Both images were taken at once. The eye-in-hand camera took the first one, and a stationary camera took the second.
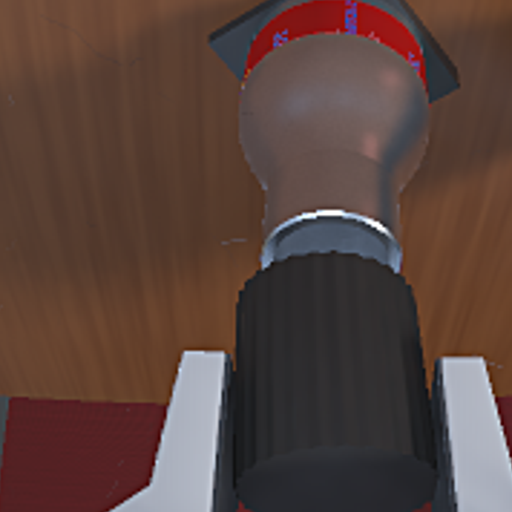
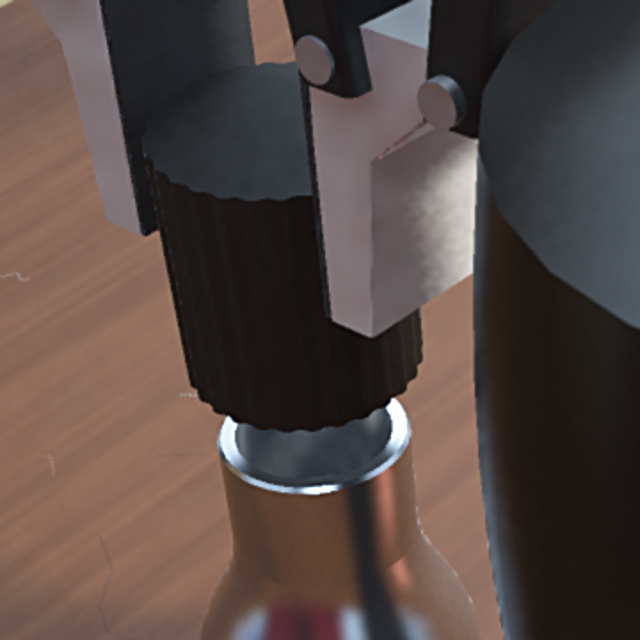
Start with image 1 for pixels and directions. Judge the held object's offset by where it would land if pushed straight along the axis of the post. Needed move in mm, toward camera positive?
-1 mm
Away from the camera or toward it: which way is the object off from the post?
toward
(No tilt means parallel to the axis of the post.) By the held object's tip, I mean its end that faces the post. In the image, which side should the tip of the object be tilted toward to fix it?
Right
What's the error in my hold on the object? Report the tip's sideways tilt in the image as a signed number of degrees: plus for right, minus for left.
-2°
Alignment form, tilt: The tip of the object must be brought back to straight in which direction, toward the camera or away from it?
The tip must be brought back 3° away from the camera.
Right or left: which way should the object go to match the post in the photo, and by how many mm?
Right, 1 mm
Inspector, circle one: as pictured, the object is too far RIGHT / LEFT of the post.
Left
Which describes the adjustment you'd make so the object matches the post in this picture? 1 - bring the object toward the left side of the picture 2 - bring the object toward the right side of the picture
2
